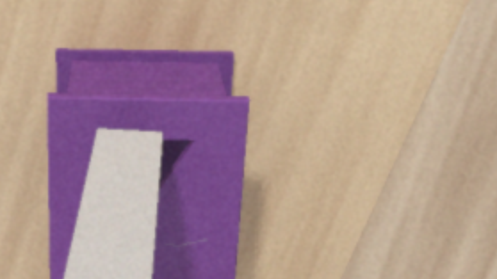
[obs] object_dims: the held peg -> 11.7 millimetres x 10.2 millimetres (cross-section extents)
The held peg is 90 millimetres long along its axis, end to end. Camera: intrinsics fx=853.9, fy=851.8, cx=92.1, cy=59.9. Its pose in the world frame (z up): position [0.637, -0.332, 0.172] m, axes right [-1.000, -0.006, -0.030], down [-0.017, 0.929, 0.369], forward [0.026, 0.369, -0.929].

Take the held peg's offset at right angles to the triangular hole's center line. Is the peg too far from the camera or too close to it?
Too close to the camera, by 6.2 mm.
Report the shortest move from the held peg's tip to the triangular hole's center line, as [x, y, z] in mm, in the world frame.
[-5.3, 5.8, 0.0]
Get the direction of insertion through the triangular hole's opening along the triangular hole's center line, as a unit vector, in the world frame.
[0.00, 0.00, -1.00]
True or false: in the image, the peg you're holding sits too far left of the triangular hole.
True
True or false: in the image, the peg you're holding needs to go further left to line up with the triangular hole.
False
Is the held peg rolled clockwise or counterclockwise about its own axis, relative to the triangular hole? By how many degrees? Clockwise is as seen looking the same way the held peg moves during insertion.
0.0°
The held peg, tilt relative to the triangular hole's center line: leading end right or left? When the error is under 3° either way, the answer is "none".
right
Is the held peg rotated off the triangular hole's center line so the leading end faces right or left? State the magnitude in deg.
right, 4.7°
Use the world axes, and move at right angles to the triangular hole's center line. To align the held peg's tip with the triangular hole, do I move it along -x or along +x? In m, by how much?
-x, 0.0053 m
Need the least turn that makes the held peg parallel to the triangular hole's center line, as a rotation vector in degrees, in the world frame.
[1, -5, 0]
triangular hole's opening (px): (156, 158)
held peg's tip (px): (129, 146)
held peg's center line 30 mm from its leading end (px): (115, 242)
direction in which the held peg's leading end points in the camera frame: [0.11, -0.39, 0.91]
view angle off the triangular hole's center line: 28.3°
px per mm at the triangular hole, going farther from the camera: 4.6
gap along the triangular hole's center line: 0.0064 m
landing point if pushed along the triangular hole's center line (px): (129, 131)
